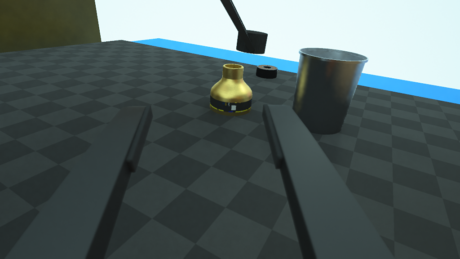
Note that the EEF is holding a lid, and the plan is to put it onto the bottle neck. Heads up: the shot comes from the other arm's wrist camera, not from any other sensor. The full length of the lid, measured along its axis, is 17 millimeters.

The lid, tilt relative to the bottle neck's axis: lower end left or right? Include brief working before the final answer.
Lower end at [250, 51]
10 mm back along its center line: [251, 40]
If it were straight, that would be at [251, 40]
The difference has a component of 0.6 px right
At about 1.06 px/mm, that's 0.6 / 1.06 = 0.6 mm
Its rear end leans asin(0.6 / 10) = 3° that way, so its lower end points left
Answer: left

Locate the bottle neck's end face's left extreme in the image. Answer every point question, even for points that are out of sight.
[223, 65]

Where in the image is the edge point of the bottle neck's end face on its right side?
[243, 67]

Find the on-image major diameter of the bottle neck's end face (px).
20

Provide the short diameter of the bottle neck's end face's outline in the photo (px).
5

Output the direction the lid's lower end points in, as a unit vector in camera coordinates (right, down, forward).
[-0.12, 0.88, 0.45]

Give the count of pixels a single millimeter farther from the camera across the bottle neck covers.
0.2

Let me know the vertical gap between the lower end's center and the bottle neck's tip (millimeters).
15.4

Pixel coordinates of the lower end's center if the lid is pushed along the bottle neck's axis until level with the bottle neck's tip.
[248, 67]

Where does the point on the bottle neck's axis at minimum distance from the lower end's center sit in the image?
[234, 50]
